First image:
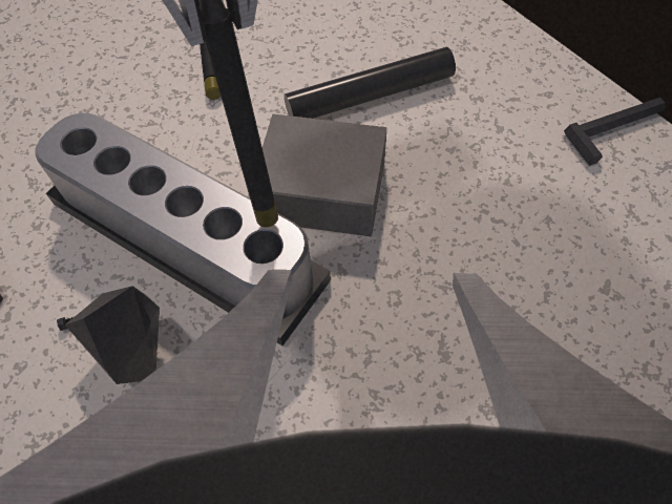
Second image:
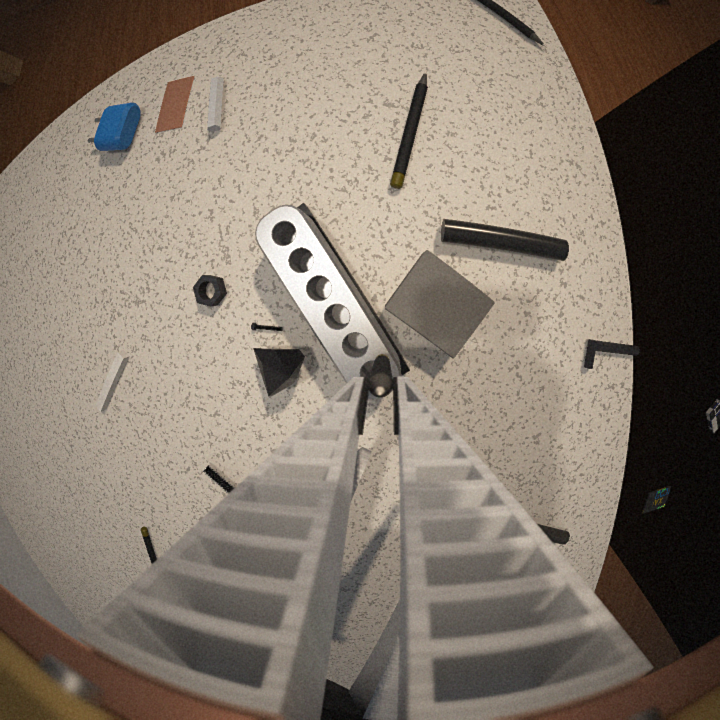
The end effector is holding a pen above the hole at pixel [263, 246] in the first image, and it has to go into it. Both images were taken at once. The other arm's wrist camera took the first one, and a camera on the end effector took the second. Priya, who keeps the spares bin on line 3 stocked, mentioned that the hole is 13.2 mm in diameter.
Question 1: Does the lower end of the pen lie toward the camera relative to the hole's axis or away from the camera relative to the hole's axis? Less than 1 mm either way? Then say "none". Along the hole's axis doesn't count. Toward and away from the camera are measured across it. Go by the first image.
Away

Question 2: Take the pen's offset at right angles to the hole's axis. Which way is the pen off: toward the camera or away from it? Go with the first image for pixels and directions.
Away from the camera, 8.0 mm.

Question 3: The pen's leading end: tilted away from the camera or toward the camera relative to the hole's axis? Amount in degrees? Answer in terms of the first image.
Toward, 8°

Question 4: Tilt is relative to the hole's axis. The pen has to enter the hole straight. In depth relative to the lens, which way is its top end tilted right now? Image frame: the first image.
Away from the lens

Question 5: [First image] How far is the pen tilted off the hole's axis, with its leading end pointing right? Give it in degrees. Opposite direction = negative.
1

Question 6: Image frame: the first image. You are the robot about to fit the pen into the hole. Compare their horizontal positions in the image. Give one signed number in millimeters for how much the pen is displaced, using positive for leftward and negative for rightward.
-3.6 mm

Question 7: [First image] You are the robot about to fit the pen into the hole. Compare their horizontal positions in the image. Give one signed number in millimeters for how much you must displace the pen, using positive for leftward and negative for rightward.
+3.6 mm
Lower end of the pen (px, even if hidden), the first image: [267, 220]
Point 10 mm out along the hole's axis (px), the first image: [259, 230]
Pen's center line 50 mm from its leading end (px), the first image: [237, 105]
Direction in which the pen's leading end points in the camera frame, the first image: [0.07, 0.60, 0.80]
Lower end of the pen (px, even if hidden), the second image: [382, 361]
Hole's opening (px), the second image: [372, 373]
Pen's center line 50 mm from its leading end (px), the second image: [381, 373]
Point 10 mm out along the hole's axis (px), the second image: [371, 378]
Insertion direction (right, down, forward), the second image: [0.08, -0.23, 0.97]
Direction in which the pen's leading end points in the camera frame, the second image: [0.07, -0.09, 0.99]
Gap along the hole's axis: 2.8 mm
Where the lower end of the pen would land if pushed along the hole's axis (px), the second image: [382, 360]
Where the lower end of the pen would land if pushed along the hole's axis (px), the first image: [268, 225]
